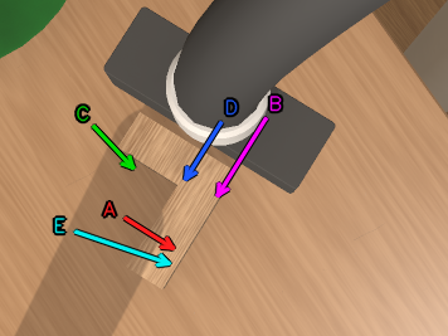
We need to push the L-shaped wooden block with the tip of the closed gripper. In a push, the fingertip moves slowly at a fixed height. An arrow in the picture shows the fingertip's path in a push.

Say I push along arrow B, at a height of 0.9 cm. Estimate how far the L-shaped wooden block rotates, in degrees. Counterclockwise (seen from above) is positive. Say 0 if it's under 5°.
-18
